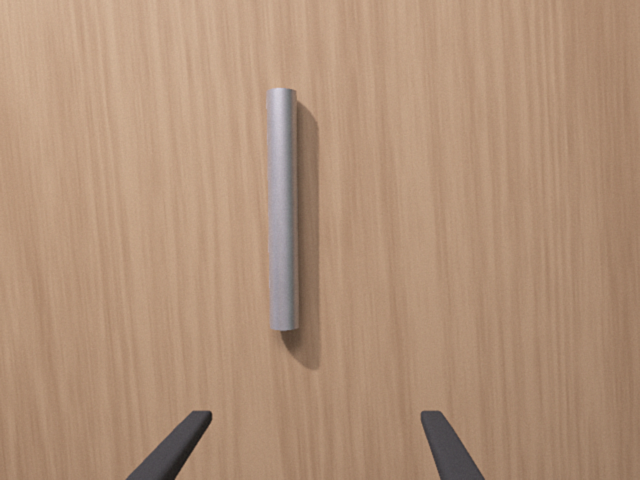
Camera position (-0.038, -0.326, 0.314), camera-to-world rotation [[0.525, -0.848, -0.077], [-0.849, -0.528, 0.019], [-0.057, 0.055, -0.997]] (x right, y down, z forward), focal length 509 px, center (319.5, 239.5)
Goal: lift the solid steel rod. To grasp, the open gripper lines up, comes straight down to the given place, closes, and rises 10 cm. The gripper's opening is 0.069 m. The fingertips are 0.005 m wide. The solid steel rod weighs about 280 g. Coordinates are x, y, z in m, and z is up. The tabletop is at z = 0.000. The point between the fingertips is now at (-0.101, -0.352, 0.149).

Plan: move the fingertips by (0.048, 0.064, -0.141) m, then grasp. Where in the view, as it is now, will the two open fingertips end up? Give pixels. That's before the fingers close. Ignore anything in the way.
(225, 202) and (339, 199)

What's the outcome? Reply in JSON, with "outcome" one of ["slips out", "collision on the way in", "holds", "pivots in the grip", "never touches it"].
{"outcome": "holds"}

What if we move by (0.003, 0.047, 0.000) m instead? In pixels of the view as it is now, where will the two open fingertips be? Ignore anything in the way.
(99, 333) and (303, 331)

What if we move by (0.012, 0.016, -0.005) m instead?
(194, 355) and (396, 354)

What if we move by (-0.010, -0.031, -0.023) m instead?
(283, 458) and (468, 459)

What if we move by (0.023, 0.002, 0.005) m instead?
(239, 358) and (456, 357)

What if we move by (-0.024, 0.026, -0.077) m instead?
(185, 366) and (325, 365)

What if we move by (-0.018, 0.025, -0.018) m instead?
(144, 400) and (328, 400)
